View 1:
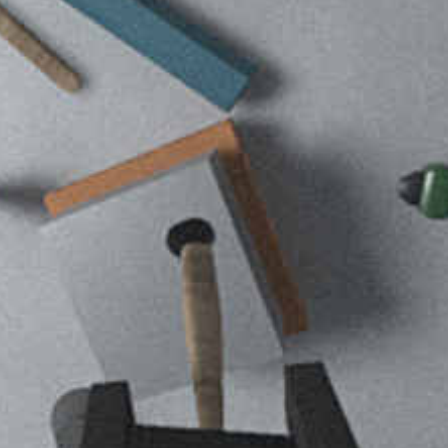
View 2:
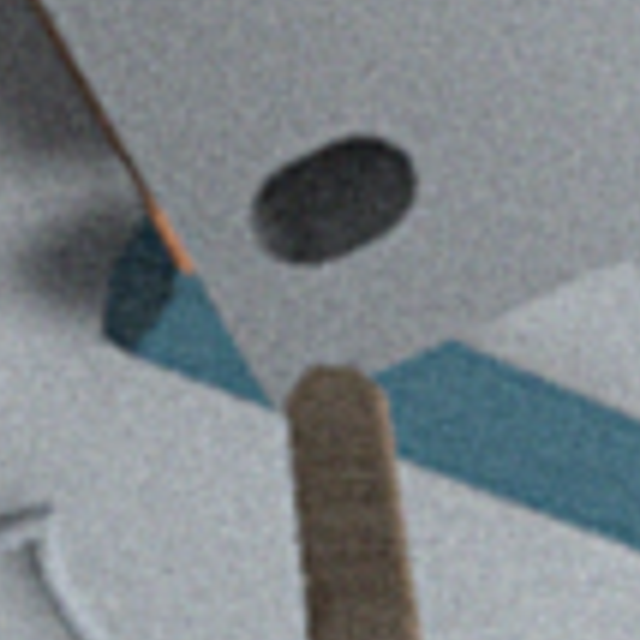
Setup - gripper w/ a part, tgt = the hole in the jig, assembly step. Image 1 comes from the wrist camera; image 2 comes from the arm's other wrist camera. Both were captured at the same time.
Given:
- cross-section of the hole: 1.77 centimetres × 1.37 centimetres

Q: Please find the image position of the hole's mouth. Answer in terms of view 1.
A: (190, 238)

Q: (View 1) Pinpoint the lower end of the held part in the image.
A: (197, 248)

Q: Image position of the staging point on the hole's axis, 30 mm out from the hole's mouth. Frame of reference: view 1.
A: (179, 260)

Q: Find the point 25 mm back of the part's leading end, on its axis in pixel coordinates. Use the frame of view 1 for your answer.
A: (199, 277)

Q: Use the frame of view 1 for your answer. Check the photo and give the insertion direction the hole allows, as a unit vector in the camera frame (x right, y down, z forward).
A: [0.19, -0.27, 0.94]

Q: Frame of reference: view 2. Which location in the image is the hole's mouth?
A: (333, 202)

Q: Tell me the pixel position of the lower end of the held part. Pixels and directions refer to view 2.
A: (332, 378)

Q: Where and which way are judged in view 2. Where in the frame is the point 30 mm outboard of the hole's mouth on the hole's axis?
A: (399, 399)

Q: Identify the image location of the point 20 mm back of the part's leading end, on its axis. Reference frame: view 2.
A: (349, 514)

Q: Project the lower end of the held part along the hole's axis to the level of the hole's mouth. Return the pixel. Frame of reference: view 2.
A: (286, 228)

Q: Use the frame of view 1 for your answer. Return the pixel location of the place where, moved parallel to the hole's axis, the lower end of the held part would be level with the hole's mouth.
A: (204, 232)

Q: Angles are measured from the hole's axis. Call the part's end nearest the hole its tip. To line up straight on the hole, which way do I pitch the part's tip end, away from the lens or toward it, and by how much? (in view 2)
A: Toward the lens, 7°

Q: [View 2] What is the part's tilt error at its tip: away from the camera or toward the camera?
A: The tip is off by 7° away from the camera.

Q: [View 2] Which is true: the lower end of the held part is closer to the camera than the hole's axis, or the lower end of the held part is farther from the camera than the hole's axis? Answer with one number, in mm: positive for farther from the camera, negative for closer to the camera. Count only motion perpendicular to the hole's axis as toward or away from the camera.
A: +1

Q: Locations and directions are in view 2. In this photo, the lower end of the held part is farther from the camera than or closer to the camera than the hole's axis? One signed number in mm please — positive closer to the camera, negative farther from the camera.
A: -1

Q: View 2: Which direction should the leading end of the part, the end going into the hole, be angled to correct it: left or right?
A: left

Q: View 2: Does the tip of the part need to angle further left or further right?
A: Further left

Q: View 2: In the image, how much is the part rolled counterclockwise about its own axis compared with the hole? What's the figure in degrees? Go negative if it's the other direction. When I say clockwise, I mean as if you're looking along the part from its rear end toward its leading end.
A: -26

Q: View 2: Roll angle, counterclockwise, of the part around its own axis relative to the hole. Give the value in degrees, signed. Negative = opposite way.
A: -26

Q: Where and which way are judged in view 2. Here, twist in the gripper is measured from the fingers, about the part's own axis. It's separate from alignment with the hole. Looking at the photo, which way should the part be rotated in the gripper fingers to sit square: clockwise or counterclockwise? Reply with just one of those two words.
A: counterclockwise
